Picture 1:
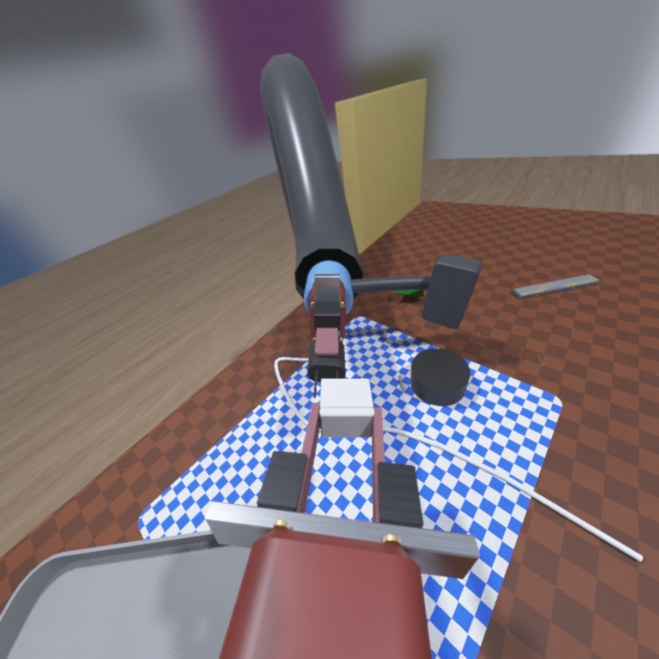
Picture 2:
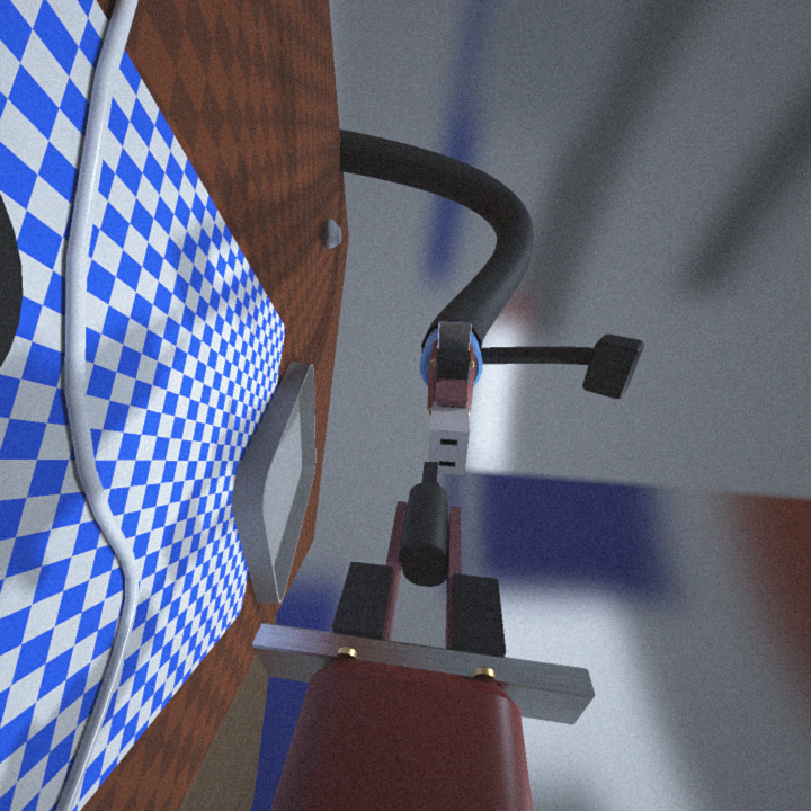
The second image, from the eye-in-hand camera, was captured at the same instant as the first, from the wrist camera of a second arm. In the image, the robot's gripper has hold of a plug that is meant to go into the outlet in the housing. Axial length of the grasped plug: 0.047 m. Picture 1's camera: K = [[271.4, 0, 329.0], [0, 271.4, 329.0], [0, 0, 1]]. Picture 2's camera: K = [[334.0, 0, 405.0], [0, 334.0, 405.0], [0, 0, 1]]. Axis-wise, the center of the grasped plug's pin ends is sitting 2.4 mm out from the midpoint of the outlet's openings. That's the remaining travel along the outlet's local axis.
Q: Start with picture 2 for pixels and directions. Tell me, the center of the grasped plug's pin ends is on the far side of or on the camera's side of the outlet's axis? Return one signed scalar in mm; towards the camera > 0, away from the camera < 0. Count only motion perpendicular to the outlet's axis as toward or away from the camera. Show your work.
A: Picture 2: leading end at (431, 473), outlet at (447, 453)
Picture 1: leading end at (325, 395), outlet at (344, 390)
Let g be the gap along the axis, d the offset away from picture 2's camera, and s the offset to the right in picture 2
s ≈ -6.6 mm
In picture 2 it looks 9.5 mm out along the axis: 0.64 g + 0.77 d + 0.03 s = 9.5
In picture 1 it looks -10.9 mm across the axis (right is positive): -1.0 d + 0.06 s = -10.9
Solving: g = 2.5 mm, d = 10.5 mm
Answer: -10.5
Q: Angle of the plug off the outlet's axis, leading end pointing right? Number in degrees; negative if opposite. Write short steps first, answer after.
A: Leading end at (431, 473)
30 mm back along its center line: (427, 526)
If it were straight, that would be at (427, 526)
The difference has a component of 0.0 px left
At about 2.58 px/mm, that's 0.0 / 2.58 = 0.0 mm
Its back end leans asin(0.0 / 30) = 0° that way
Answer: 0
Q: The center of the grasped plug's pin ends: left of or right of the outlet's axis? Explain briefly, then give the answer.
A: Leading end at (431, 473), outlet at (447, 453)
Gap along the axis ≈ 2.4 mm
Pushed straight in, it lands at (432, 469)
Its miss has a component of 14.5 px left
Scale that way ≈ 2.18 px/mm
Offset = 14.5 / 2.18 = 6.7 mm
Answer: Left
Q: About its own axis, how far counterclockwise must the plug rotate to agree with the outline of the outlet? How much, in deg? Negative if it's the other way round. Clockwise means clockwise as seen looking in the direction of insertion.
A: -5
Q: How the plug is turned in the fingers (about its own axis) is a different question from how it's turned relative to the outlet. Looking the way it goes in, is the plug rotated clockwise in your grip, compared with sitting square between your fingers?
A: No
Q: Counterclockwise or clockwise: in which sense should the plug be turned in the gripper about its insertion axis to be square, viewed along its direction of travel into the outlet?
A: Clockwise
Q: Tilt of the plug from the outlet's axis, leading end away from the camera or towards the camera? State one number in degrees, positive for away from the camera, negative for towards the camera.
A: 0
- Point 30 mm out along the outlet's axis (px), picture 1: (342, 356)
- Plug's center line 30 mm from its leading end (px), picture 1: (326, 362)
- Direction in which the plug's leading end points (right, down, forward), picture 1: [-0.01, 0.54, -0.84]
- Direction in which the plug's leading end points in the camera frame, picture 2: [0.13, -0.52, 0.84]
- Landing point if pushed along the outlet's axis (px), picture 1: (325, 398)
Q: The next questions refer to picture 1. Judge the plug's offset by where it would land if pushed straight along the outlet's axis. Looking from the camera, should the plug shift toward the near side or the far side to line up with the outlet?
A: Near side
